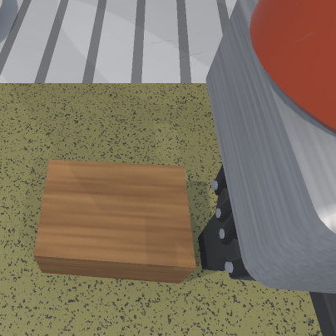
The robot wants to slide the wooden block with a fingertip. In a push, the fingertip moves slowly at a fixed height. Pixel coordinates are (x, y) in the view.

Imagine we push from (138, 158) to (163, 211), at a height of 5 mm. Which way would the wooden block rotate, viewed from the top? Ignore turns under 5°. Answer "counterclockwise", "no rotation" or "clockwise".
clockwise
